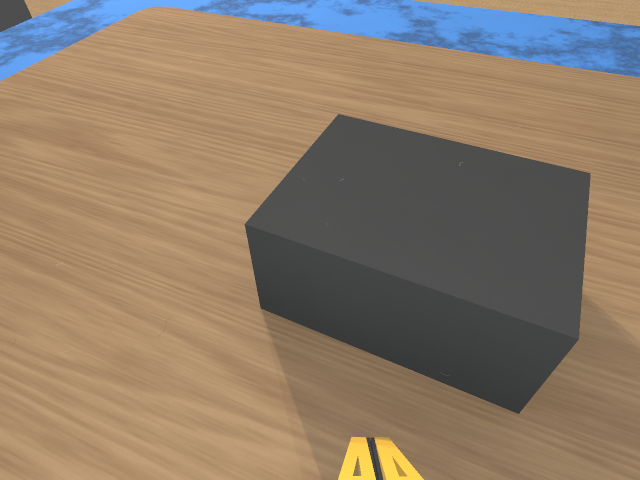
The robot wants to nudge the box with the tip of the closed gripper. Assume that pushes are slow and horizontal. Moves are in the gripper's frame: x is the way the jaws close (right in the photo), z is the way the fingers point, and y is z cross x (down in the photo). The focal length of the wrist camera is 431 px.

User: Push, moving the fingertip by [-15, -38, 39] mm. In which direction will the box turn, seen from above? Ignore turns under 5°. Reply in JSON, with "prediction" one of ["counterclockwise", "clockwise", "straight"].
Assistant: {"prediction": "clockwise"}
